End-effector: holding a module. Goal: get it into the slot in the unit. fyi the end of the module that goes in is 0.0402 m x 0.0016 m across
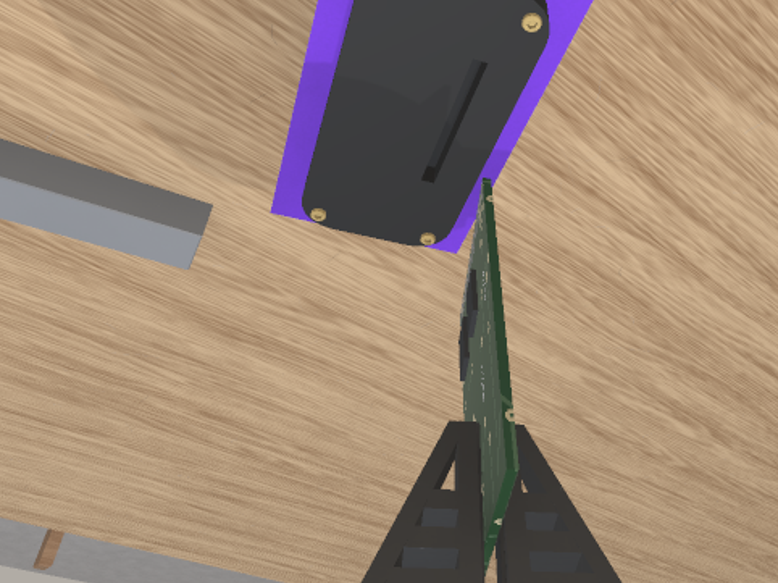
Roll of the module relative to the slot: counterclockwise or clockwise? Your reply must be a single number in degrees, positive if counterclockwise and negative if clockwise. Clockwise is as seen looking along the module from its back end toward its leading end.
13
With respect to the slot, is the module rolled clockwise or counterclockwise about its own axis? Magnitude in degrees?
13 degrees counterclockwise
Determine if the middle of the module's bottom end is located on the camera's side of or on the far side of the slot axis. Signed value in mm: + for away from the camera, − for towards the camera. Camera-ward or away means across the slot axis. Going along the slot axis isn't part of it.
-3.6
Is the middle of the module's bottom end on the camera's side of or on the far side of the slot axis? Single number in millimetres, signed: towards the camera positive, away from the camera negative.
3.6
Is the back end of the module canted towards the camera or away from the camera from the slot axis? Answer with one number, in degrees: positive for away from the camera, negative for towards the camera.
-5
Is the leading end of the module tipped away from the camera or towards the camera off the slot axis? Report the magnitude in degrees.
5 degrees away
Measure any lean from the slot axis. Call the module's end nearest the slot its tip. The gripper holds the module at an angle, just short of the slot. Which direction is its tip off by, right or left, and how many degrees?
Left, 3 degrees
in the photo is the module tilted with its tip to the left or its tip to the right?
left
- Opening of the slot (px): [451, 126]
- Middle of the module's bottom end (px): [474, 252]
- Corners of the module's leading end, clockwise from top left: [482, 177], [490, 178], [467, 314], [460, 314]
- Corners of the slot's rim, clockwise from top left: [473, 58], [488, 63], [434, 183], [420, 180]
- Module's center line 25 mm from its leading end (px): [480, 355]
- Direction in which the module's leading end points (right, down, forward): [-0.06, -0.65, 0.76]
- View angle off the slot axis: 42 degrees
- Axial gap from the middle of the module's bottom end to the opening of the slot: 42.3 mm
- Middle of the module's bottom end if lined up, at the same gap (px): [446, 262]
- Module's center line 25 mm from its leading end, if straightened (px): [473, 362]
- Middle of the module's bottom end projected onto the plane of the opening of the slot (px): [474, 115]
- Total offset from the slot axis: 6.7 mm
